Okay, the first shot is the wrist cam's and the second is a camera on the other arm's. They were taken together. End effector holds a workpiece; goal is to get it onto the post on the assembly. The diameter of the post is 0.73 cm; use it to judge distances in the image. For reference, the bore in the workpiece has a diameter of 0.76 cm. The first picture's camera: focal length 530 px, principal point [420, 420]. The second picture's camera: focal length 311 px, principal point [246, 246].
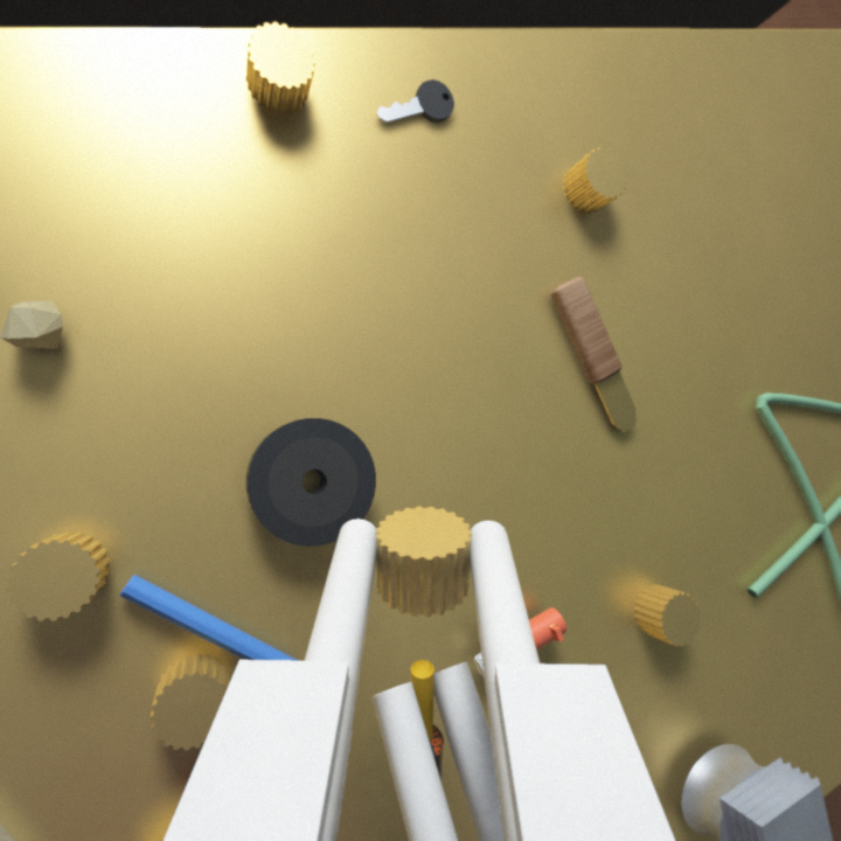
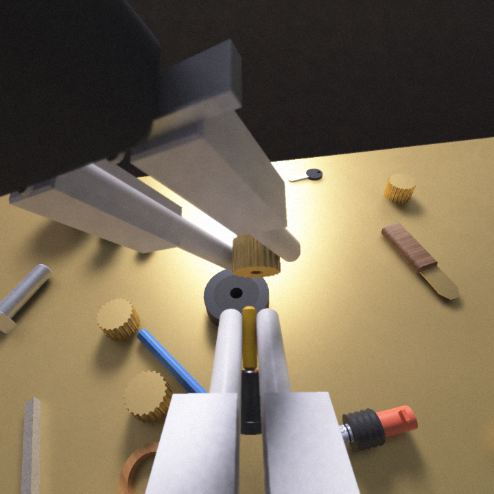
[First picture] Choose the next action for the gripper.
Shift the workpiece 10.8 mm toward the viewer. Then guide it straight on.
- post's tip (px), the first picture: [422, 665]
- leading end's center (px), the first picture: [423, 585]
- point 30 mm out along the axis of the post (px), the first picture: [423, 584]
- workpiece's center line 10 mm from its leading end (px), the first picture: [423, 558]
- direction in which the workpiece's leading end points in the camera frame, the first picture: [-0.01, 0.93, 0.36]
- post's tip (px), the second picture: [249, 306]
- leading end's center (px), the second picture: [256, 272]
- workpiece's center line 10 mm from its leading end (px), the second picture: [256, 256]
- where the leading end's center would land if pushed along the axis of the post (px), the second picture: [257, 309]
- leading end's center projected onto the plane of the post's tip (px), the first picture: [422, 638]
